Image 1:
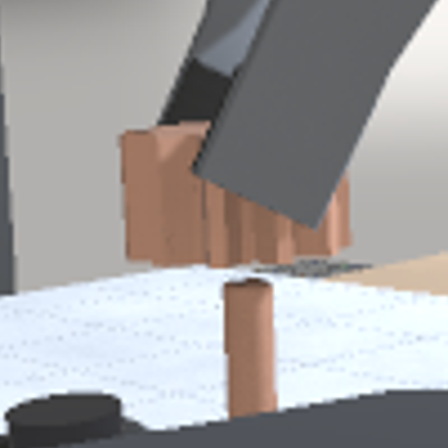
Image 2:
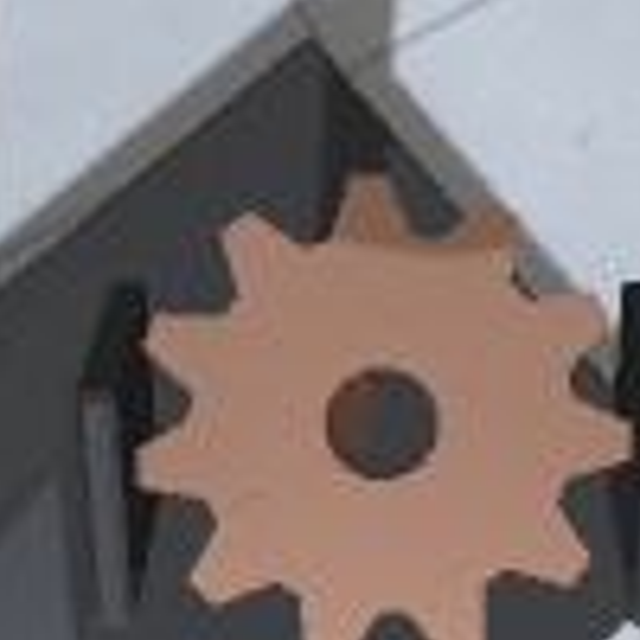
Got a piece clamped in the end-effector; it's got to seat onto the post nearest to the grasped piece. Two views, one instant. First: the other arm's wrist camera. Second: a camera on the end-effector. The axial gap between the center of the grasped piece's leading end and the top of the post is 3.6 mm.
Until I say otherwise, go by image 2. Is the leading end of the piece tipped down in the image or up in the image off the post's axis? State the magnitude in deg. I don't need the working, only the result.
0°

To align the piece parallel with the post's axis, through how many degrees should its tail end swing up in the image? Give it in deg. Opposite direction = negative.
0

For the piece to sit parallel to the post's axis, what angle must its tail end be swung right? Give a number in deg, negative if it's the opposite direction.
0
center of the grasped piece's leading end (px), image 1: (238, 251)
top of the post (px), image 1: (247, 282)
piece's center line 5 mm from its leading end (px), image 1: (236, 214)
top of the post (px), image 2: (327, 414)
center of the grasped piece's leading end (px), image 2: (382, 413)
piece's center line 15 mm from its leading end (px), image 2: (381, 422)
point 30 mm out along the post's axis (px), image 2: (309, 435)
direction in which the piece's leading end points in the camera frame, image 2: [0.00, 0.24, 0.97]
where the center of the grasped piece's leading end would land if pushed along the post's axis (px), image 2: (382, 411)
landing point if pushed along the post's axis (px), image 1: (239, 278)
